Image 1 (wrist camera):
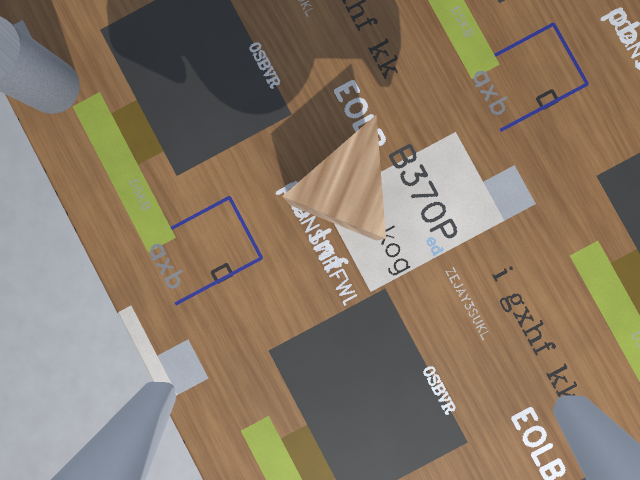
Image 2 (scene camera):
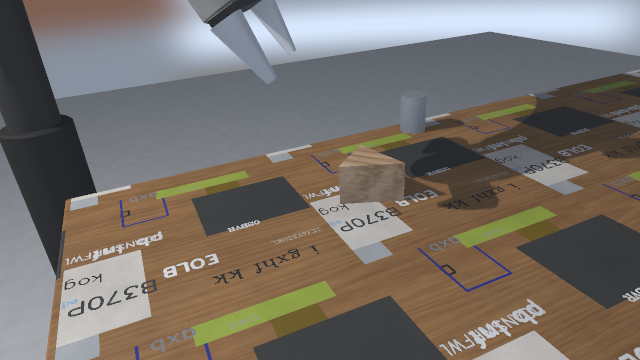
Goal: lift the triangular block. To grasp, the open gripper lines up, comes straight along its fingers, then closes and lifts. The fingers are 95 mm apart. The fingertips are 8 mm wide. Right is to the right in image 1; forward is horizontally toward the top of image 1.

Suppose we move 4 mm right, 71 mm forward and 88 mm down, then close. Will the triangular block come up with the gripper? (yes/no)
no

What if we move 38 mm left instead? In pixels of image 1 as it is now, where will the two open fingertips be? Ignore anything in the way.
(27, 390) and (402, 403)

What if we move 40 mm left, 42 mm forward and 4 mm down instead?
(34, 227) and (391, 236)

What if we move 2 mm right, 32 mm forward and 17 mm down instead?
(205, 262) and (529, 271)

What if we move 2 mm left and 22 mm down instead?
(193, 367) and (507, 377)

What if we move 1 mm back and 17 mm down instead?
(198, 375) and (523, 385)

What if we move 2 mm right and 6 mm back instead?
(184, 416) and (564, 429)
